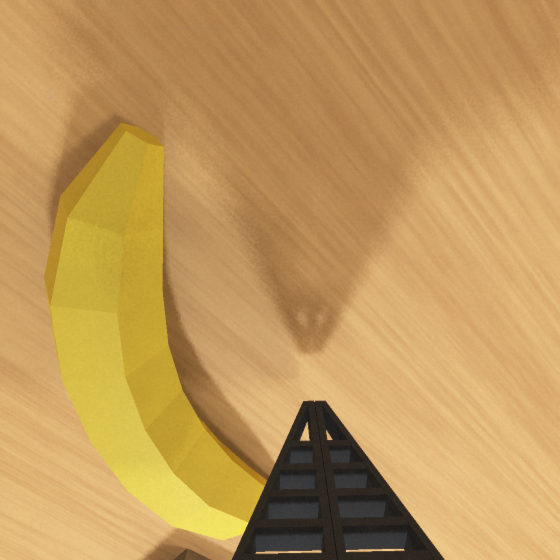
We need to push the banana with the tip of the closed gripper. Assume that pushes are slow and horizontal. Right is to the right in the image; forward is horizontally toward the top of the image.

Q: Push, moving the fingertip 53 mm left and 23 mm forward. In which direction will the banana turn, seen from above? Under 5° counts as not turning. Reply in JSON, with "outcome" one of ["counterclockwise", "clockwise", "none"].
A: {"outcome": "counterclockwise"}

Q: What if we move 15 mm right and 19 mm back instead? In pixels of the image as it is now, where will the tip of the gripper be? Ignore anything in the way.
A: (361, 457)
